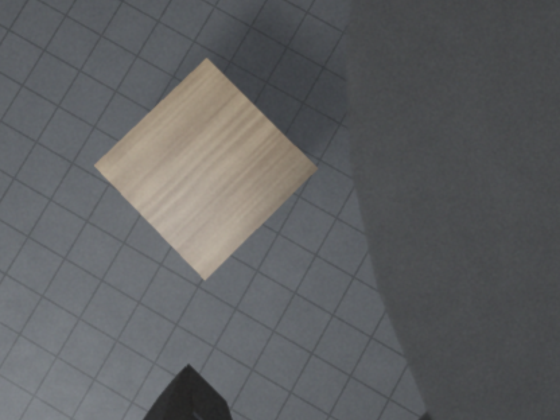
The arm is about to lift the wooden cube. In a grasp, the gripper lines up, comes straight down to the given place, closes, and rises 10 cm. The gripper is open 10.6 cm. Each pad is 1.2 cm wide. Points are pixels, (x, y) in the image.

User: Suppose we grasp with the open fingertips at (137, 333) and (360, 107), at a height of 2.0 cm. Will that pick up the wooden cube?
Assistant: Yes
